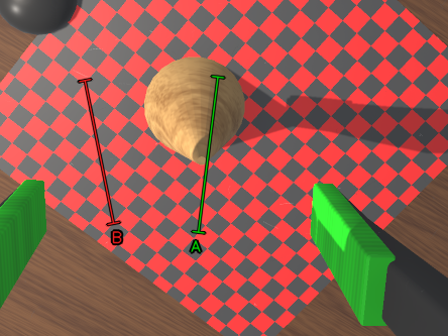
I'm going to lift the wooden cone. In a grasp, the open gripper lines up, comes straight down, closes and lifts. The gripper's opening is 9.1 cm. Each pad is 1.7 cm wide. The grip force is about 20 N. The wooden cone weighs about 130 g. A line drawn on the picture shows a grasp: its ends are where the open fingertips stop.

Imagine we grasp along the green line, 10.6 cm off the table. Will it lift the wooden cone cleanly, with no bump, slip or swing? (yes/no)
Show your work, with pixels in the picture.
Open fingertips: (198, 232) and (217, 76)
Way in: clear.
The fingers overlap it by 0.8 cm from their tips.
Width at the pads: 0.9 cm
Once gripped, the pads press on it about 20° from head-on.
Weight: about 130 g
Center of mass: (195, 117), 0.0 cm horizontally from the middle of where it's gripped
The pads can hold that.
Answer: yes
